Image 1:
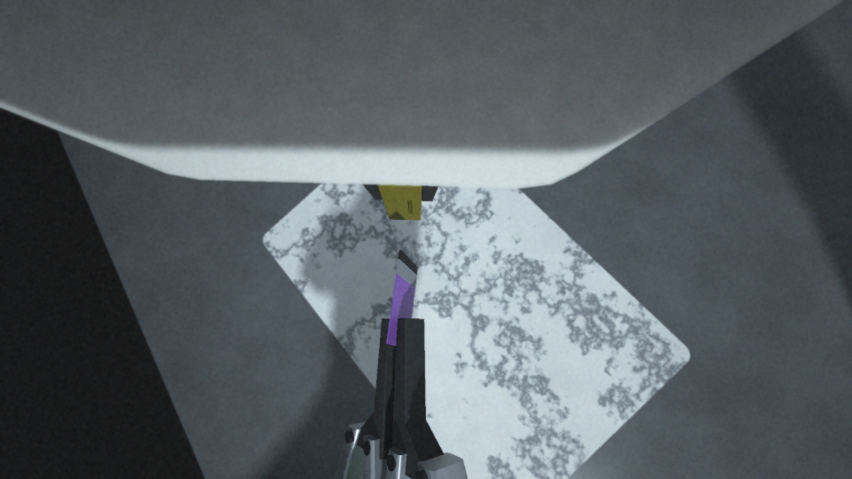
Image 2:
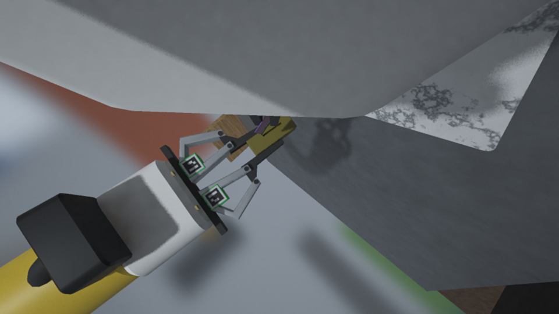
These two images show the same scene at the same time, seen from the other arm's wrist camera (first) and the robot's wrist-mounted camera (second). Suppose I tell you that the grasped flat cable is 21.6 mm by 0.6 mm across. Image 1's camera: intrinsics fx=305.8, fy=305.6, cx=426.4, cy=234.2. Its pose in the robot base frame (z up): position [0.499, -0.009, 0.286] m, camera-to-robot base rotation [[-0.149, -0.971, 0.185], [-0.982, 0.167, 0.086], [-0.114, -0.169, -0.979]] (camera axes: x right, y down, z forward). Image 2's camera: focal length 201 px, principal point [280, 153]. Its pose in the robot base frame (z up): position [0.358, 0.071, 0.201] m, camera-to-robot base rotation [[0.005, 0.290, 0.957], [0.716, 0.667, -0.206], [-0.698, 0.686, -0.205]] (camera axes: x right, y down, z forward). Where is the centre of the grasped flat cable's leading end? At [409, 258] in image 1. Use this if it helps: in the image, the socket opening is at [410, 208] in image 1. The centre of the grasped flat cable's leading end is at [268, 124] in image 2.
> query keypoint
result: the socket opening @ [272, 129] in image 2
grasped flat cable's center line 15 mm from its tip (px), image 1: [404, 292]
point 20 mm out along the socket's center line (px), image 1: [408, 250]
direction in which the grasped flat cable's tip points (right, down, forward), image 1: [0.09, -0.91, 0.41]
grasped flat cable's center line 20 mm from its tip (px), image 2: [266, 121]
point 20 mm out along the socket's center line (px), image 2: [273, 123]
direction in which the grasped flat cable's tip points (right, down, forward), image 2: [0.04, -0.04, 1.00]
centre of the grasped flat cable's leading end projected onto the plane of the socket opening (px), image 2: [267, 131]
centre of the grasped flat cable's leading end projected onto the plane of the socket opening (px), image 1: [410, 205]

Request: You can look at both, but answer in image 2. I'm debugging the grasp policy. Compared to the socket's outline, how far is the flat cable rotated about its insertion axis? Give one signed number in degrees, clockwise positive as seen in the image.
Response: -20°

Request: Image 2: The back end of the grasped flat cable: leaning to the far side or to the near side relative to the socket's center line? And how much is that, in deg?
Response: near side, 12 degrees

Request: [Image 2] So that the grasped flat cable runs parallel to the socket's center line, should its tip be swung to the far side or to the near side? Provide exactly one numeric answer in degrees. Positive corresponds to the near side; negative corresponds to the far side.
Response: 12

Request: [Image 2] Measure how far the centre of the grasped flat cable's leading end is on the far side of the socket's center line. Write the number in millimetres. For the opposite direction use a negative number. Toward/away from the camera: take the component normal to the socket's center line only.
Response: -3.1

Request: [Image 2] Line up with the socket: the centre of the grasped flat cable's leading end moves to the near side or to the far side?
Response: far side

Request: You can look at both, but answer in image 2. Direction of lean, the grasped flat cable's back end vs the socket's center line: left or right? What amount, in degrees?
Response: left, 5 degrees

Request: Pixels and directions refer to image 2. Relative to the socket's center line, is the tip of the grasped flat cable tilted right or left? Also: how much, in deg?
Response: right, 5 degrees

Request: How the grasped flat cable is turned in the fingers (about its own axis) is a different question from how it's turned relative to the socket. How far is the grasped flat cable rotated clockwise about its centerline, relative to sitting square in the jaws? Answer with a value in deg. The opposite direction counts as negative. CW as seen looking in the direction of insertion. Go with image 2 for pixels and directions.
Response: 32

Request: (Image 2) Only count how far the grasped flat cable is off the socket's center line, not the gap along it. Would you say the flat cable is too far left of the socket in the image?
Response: Yes
